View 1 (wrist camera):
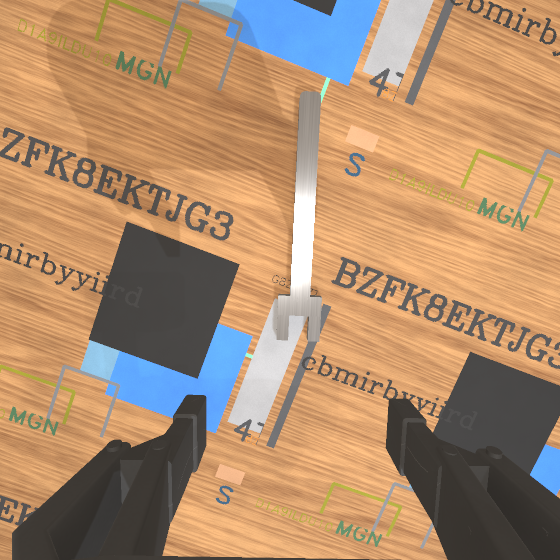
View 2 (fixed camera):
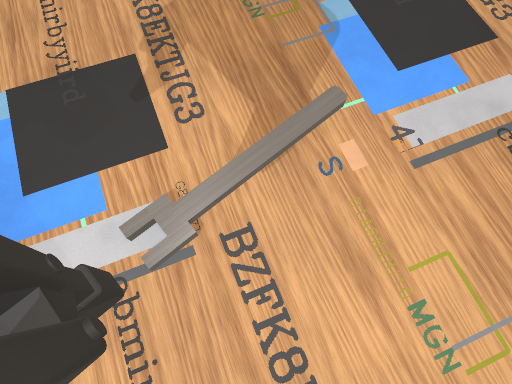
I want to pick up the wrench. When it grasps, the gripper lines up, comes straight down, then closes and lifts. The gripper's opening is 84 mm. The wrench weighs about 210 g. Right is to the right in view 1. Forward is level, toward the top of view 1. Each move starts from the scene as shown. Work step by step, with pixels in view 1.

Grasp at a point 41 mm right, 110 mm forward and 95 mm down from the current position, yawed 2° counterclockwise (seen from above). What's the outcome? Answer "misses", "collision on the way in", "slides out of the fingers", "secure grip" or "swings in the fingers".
Open fingertips: (289, 208) and (402, 207)
Their height above the table: 6 mm
Way in: clear.
The fingers overlap it by 3 mm from their tips.
Width at the pads: 21 mm
Once gripped, the pads press on it head-on.
Weight: about 210 g
Center of mass: (303, 233), 18 mm horizontally from the middle of where it's gripped
The pads can hold that.
Answer: secure grip

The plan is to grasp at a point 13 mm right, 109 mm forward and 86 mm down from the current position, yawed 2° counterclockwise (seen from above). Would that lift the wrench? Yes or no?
Open fingertips: (250, 209) and (368, 207)
Their height above the table: 14 mm
Way in: clear.
Between the pads: nothing. They close 6 mm short of it.
Answer: No

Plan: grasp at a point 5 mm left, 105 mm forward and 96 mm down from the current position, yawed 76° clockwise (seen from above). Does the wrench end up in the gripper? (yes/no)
Open fingertips: (271, 158) and (296, 269)
Their height above the table: 5 mm
Way in: a finger hits the wrench at (290, 284).
Answer: no

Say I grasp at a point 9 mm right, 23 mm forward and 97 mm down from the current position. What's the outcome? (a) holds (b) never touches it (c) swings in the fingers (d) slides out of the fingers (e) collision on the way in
Open fingertips: (247, 321) and (355, 323)
Their height above the table: 4 mm
Way in: clear.
The fingers overlap it by 5 mm from their tips.
Width at the pads: 32 mm
Once gripped, the pads press on it head-on.
Weight: about 210 g
Center of mass: (303, 233), 67 mm horizontally from the middle of where it's gripped
The pads can hold that.
Answer: a
